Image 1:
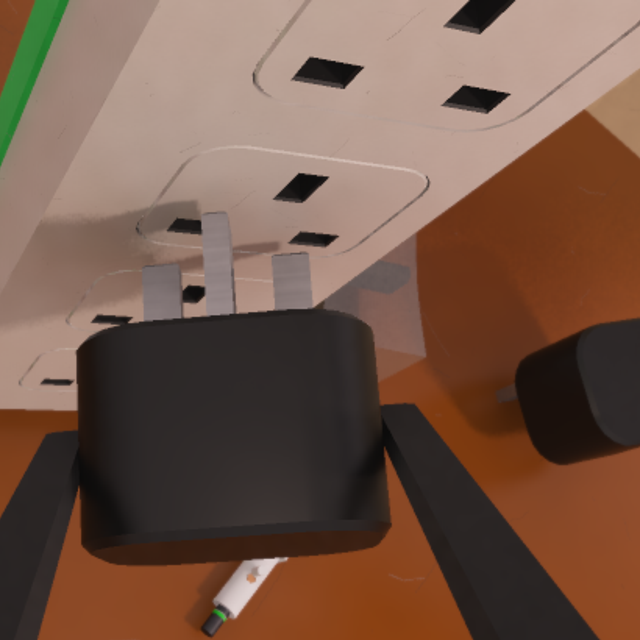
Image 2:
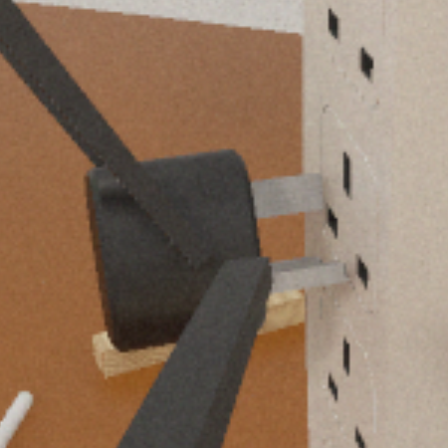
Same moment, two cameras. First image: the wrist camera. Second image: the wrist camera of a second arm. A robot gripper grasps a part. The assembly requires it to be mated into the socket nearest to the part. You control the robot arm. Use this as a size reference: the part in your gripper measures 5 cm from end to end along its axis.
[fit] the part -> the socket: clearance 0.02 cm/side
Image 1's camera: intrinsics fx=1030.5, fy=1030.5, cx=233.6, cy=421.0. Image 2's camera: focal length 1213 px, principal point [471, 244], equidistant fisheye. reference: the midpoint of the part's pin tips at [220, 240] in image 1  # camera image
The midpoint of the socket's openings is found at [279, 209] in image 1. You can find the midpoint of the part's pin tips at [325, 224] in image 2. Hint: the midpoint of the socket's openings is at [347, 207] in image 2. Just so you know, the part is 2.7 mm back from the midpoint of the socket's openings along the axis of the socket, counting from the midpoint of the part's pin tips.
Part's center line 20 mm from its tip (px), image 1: [227, 359]
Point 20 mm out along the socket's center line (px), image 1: [290, 329]
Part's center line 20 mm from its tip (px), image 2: [235, 238]
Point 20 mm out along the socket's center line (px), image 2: [254, 220]
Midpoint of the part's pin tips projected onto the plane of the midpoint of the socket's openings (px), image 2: [337, 222]
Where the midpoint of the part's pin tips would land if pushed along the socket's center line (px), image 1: [219, 224]
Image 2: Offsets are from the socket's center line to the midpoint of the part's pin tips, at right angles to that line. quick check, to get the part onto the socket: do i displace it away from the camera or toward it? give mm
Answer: toward the camera, 10 mm
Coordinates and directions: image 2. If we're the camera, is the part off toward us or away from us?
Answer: away from us
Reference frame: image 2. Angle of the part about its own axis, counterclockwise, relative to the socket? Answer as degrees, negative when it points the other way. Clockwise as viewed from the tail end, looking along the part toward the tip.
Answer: +27
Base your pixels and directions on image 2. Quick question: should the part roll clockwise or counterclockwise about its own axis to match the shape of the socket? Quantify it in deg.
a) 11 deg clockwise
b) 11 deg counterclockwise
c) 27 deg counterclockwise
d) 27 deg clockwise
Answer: d
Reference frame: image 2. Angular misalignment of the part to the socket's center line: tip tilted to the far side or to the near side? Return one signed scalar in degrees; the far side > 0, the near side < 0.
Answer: -1
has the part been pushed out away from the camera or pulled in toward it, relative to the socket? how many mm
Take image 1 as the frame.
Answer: pushed out away from the camera, 4 mm
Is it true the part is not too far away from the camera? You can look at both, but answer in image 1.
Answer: No
